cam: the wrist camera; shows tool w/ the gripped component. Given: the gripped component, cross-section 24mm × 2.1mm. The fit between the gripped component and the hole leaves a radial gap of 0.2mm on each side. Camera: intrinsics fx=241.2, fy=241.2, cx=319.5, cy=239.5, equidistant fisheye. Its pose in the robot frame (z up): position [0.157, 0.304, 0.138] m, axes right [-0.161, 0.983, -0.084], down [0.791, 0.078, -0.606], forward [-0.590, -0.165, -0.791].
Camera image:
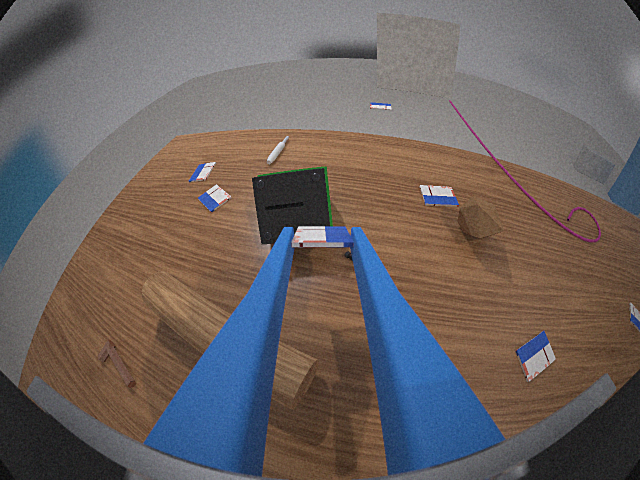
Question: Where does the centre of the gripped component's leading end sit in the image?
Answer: (321, 228)
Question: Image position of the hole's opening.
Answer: (283, 206)
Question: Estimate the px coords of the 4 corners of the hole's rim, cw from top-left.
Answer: (264, 206), (303, 201), (303, 205), (265, 210)
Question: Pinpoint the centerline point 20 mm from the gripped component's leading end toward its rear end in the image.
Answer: (322, 237)
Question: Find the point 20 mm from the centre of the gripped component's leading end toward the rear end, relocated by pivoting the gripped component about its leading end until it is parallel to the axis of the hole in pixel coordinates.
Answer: (322, 237)
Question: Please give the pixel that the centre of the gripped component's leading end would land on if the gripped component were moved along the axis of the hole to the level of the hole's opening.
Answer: (321, 220)
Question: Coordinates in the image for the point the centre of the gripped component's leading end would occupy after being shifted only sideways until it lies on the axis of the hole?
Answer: (276, 211)
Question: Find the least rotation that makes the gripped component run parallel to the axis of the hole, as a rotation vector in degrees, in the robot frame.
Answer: [0, 0, 0]
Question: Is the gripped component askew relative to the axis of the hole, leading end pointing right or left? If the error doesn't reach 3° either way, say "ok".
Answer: ok
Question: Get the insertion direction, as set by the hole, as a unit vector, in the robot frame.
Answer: [-0.76, -0.18, -0.62]
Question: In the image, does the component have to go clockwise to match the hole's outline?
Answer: No.
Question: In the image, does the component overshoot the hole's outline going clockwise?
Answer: Yes.
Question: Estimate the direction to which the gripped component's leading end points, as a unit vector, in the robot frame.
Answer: [-0.76, -0.18, -0.62]
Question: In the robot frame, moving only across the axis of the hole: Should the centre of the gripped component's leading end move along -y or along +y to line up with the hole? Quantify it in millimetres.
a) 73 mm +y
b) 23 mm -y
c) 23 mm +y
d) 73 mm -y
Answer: b
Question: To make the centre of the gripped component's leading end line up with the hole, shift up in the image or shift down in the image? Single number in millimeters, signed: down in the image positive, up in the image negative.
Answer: -9
